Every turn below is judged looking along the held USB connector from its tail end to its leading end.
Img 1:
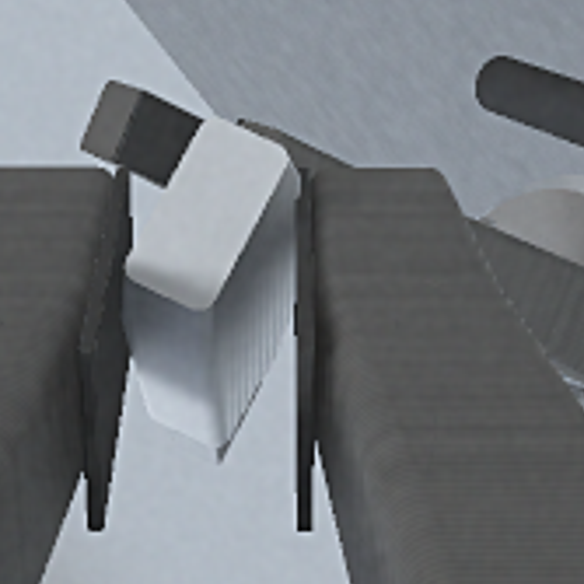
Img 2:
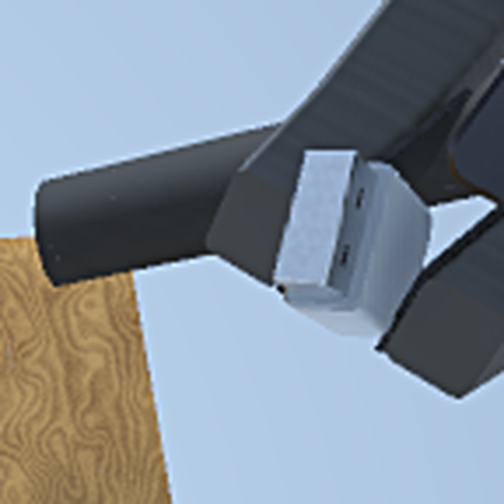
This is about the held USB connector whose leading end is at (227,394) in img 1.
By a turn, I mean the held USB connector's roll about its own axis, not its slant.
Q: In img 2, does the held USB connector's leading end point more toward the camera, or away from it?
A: Toward
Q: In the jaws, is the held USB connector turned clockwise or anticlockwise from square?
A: Clockwise
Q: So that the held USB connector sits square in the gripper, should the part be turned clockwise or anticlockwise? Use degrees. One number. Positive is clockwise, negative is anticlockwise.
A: -26
